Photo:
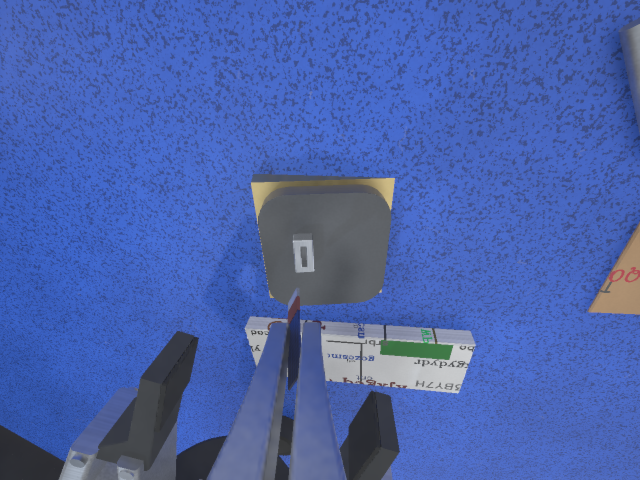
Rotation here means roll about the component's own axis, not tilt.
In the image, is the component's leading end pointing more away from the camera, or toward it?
away

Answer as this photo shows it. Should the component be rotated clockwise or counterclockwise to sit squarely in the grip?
counterclockwise

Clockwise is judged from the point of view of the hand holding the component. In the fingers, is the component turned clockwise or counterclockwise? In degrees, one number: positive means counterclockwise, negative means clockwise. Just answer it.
-26
